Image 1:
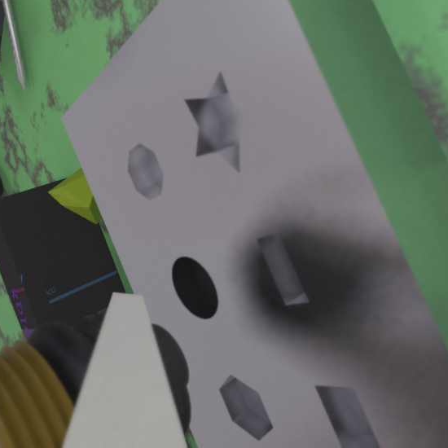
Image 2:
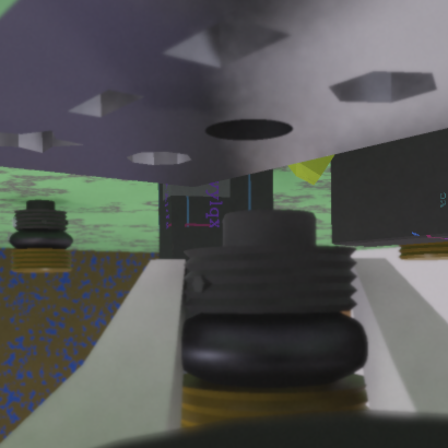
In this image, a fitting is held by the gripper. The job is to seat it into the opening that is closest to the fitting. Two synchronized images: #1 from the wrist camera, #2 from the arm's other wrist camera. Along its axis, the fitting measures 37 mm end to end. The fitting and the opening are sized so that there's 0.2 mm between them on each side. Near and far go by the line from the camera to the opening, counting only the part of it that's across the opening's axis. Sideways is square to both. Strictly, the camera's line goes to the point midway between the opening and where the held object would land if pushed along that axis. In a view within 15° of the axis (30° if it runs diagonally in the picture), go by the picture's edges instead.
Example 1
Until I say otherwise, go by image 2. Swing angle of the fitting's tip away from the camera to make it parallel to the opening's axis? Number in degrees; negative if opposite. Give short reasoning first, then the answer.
If it were straight, the fitting would be seen about 83° from end-on
It's seen about 83° from end-on
Its rear end leans 83 - 83 = 0°
So: 0
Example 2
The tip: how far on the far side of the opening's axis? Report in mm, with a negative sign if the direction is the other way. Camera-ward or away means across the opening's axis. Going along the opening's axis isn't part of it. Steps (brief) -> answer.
Image 2: tip at (269, 214), opening at (249, 130)
Image 1: tip at (165, 356), opening at (193, 287)
Let g be the gap along the axis, d the offset away from image 2's camera, and s the offset to the right in image 2
s ≈ 3.2 mm
In image 2 it looks 13.0 mm out along the axis: 0.97 g + 0.24 d = 13.0
In image 1 it looks 9.3 mm across the axis (down is positive): -0.85 d + 0.53 s = 9.3
Solving: g = 15.6 mm, d = -8.9 mm
So: -8.9
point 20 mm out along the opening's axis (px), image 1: (122, 325)
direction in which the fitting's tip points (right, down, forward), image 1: [0.79, -0.29, 0.55]
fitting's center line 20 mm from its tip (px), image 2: (270, 340)
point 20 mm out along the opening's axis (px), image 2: (250, 246)
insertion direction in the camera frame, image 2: [-0.01, -1.00, -0.02]
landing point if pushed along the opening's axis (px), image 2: (268, 115)
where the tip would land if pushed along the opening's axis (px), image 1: (219, 323)
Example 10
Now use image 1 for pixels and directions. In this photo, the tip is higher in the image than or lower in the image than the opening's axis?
lower
